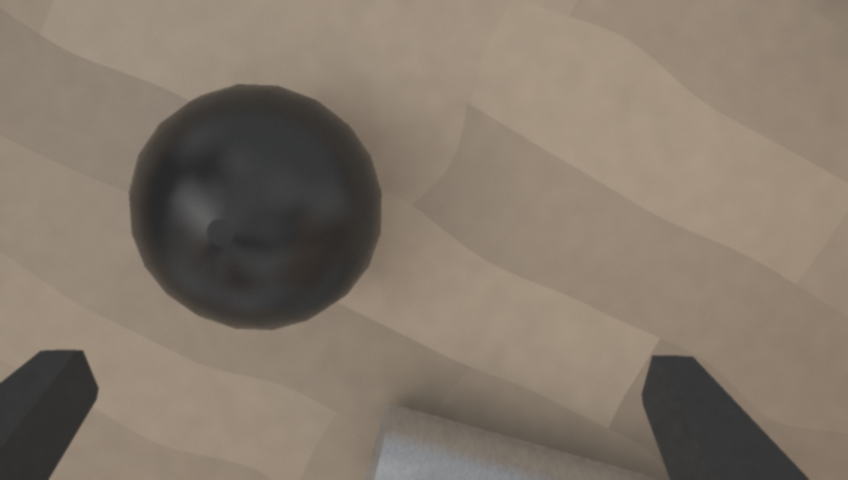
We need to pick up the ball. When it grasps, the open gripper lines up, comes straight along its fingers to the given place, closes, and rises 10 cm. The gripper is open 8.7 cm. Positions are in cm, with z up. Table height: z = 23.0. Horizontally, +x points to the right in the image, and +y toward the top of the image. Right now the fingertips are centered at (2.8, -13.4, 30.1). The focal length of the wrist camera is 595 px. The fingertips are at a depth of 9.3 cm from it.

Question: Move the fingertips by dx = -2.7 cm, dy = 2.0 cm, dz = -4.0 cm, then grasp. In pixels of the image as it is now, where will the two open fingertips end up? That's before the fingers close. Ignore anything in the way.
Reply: (61, 201) and (461, 204)

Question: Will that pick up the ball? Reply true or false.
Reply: true

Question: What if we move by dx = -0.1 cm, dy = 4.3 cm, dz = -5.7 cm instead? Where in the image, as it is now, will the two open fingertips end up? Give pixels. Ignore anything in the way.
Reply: (201, 94) and (572, 95)

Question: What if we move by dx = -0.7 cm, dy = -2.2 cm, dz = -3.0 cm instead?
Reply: (148, 403) and (556, 407)

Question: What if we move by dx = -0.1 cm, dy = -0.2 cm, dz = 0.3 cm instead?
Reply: (74, 391) and (647, 397)

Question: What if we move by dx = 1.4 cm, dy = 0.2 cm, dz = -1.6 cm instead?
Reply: (218, 321) and (695, 325)

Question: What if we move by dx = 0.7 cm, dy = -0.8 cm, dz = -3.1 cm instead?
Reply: (210, 339) and (624, 343)
